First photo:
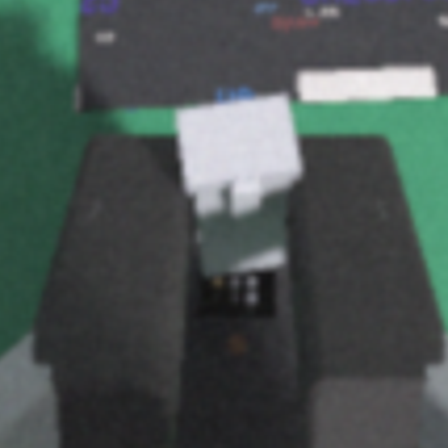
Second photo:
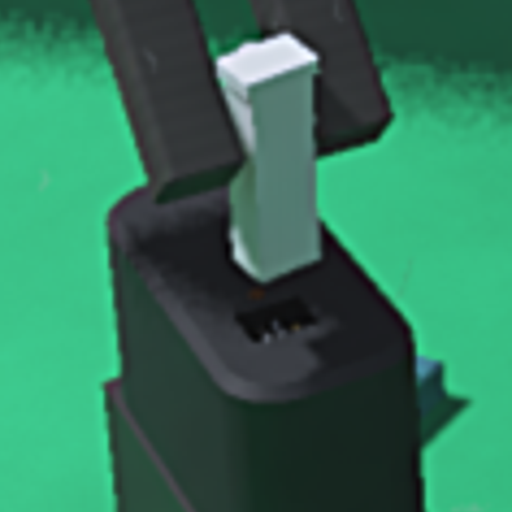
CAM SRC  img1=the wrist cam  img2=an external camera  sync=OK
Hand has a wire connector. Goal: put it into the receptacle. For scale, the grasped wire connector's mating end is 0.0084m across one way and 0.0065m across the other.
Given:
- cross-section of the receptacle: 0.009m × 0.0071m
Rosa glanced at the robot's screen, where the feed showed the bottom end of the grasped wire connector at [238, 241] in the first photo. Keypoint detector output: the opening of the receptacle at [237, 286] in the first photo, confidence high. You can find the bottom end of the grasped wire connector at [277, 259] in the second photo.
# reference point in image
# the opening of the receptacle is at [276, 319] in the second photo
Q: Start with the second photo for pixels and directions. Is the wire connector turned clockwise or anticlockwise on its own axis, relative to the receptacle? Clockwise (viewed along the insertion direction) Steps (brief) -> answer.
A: Across its tip, its midline runs from [247, 271] to [306, 247]
Matched to the receptacle, that would run from [245, 269] to [308, 250]
So it's rolled about 9° anticlockwise
Answer: anticlockwise
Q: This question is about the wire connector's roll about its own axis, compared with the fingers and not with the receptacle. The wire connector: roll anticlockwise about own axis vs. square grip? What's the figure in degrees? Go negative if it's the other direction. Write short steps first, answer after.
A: Across its tip, its midline runs from [247, 271] to [306, 247]
Square in the fingers, that would run from [245, 269] to [308, 250]
So it's rolled about 9° anticlockwise
Answer: 9
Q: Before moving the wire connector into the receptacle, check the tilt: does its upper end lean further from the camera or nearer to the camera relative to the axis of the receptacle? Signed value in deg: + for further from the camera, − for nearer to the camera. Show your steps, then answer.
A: If it were straight, the wire connector would be seen about 58° from end-on
It's seen about 55° from end-on
Its upper end leans 58 - 55 = 3° nearer to the camera, so its tip points further from the camera
Answer: -3
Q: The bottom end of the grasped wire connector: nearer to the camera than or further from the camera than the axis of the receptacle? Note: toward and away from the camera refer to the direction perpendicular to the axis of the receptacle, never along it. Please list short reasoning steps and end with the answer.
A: Tip at [277, 259], receptacle at [276, 319]
Gap along the axis ≈ 10.2 mm
Pushed straight in, it lands at [282, 330]
Its miss has a component of 11.4 px nearer to the camera
Scale that way ≈ 4.44 px/mm
Offset = 11.4 / 4.44 = 2.6 mm
Answer: nearer
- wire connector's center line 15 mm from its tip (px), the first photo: [238, 193]
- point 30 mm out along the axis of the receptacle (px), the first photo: [236, 216]
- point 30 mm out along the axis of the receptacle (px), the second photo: [259, 108]
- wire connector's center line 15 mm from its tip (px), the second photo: [271, 156]
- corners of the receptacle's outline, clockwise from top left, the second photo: [232, 316], [298, 295], [320, 322], [253, 344]
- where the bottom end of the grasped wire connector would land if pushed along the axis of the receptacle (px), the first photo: [238, 263]
